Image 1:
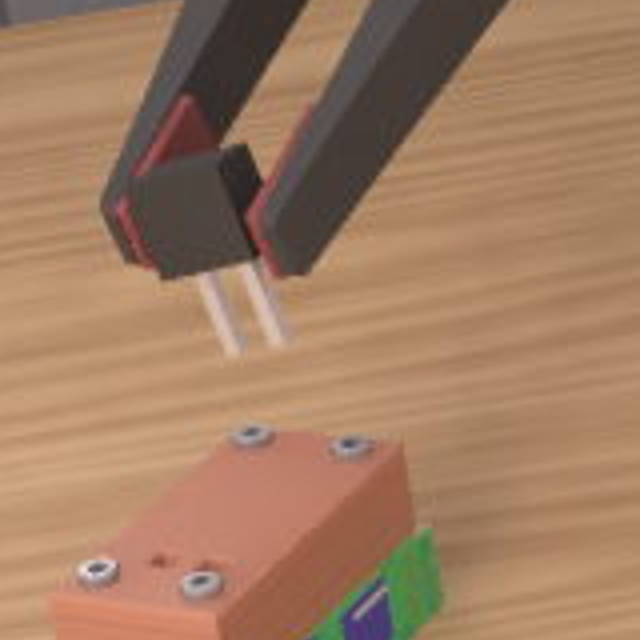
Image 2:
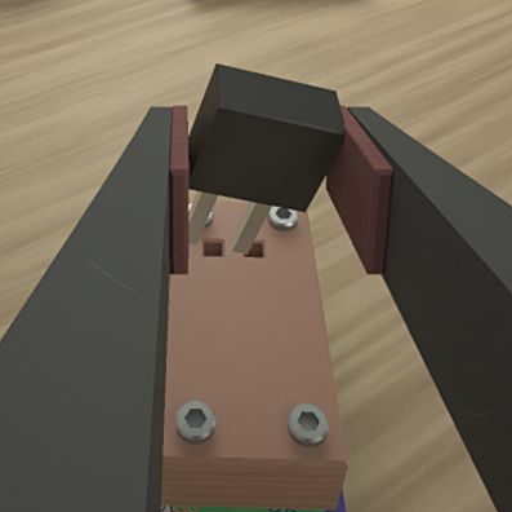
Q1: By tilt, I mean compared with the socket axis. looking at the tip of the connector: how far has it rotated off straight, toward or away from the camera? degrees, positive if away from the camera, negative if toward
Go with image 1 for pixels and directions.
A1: -10°
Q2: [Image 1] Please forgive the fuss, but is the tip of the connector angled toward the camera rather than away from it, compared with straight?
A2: Yes
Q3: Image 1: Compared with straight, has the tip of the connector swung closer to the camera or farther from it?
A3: closer
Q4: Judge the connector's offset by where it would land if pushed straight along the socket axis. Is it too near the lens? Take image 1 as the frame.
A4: No
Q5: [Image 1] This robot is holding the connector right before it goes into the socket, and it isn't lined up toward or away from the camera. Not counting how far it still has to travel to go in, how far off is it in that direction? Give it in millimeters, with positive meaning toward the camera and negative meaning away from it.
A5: -13.8 mm
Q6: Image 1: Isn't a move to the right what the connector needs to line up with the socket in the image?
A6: No
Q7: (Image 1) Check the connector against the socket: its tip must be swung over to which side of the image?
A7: Left
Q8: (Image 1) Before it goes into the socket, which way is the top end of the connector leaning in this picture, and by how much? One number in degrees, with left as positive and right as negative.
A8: 12°
